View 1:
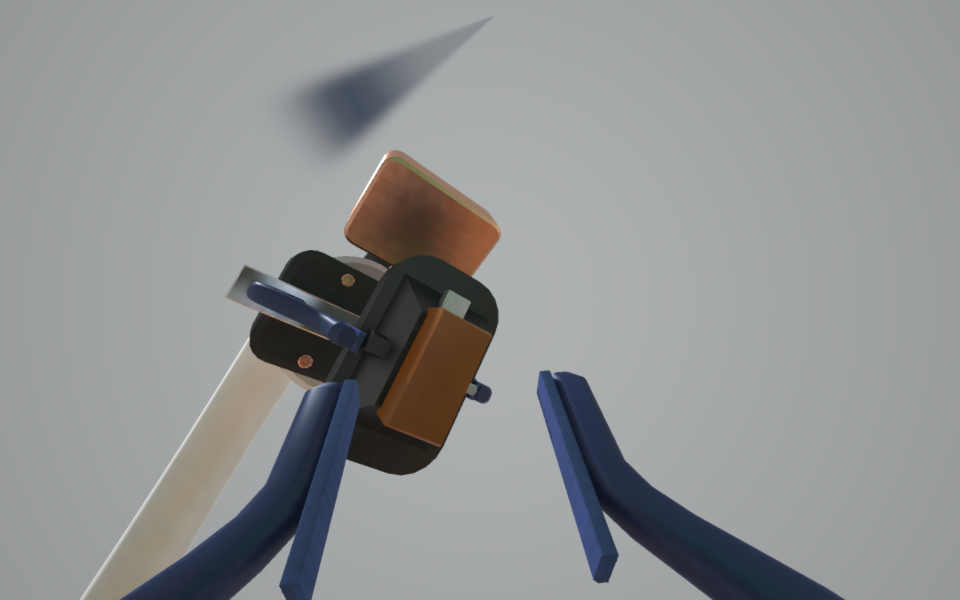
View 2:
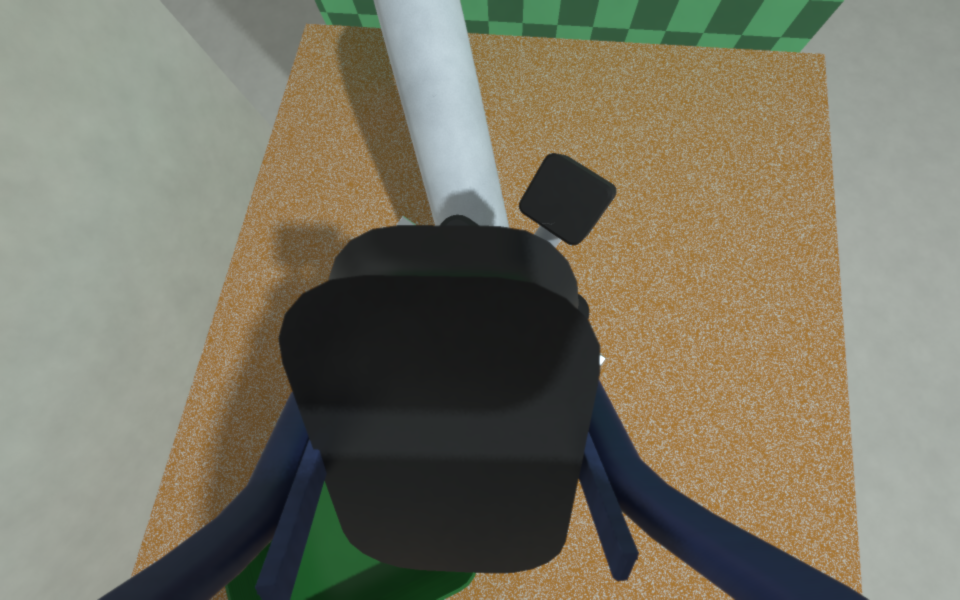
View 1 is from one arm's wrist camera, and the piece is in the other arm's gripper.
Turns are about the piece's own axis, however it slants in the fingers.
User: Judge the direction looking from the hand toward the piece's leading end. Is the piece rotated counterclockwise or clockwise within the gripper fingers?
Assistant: Counterclockwise
